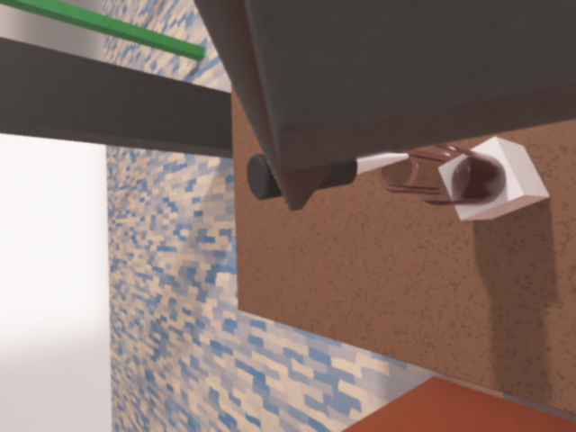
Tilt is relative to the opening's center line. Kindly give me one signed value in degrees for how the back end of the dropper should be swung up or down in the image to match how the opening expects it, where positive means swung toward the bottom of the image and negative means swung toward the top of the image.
-12°

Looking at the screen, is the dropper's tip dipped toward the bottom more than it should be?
No

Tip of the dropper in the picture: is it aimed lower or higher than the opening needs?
higher

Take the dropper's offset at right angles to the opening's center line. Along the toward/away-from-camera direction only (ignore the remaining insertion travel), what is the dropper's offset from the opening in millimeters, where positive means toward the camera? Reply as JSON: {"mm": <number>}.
{"mm": 5}

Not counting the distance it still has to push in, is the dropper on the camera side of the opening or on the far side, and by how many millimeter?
On the camera side, 5 mm.

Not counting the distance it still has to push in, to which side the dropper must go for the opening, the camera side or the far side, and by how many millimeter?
To the far side, 5 mm.

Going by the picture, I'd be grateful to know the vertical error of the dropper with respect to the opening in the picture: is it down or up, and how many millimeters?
Up, 8 mm

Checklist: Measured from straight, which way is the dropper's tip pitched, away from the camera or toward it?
The tip is pitched 6° toward the camera.
